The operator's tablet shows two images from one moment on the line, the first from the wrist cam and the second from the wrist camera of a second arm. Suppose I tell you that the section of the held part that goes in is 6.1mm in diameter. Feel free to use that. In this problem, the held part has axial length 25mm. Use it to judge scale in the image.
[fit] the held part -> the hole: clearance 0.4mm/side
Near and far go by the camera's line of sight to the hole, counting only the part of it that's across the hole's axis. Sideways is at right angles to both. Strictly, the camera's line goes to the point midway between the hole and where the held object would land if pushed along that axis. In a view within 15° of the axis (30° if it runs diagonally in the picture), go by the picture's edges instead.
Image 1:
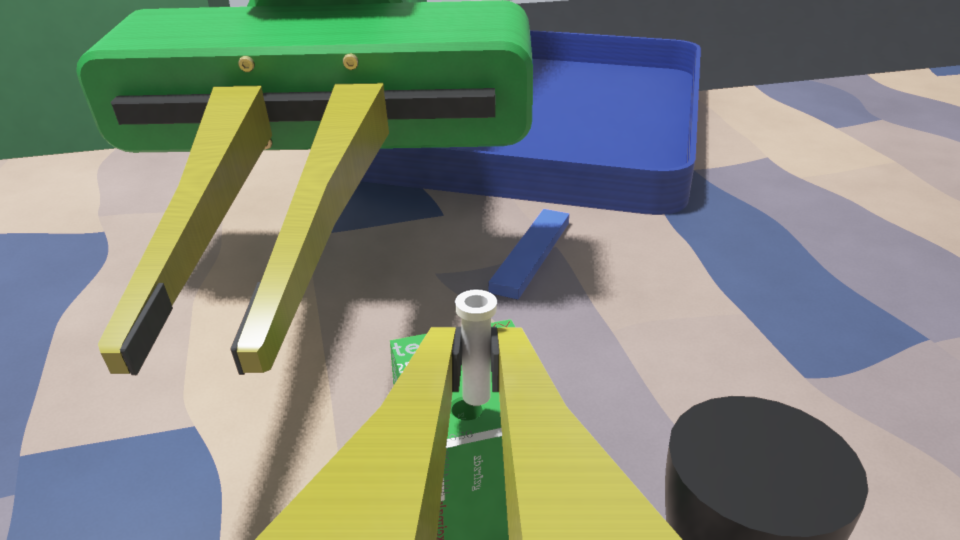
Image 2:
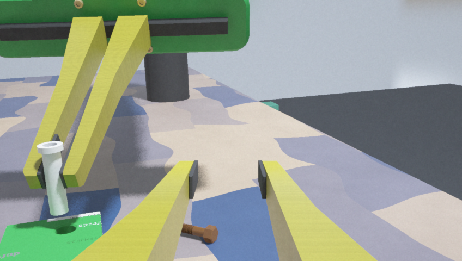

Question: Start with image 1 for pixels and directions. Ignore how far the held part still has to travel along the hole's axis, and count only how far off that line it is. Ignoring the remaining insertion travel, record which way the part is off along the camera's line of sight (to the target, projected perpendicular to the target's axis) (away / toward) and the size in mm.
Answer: Toward, 2.4 mm

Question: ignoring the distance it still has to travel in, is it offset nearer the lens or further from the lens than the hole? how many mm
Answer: nearer the lens, 2.4 mm

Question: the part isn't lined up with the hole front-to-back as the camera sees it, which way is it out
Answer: forward, toward the camera

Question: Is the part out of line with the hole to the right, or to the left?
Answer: right

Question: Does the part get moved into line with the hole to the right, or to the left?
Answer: left
